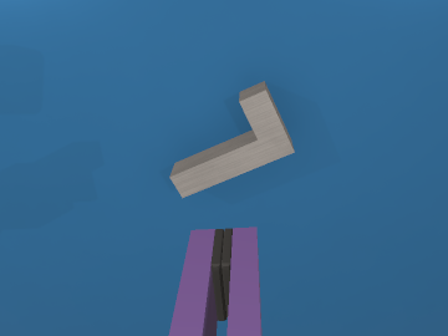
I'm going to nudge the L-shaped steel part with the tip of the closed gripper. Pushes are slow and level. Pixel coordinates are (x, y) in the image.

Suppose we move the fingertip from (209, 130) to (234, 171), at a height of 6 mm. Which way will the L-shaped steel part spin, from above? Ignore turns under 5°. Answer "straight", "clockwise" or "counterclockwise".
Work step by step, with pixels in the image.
In the image, it goes mostly down.
The center of mass is at (239, 146).
The push's line passes left of the center of mass.
Pushing down, left of the center of mass, turns it counterclockwise.
Answer: counterclockwise
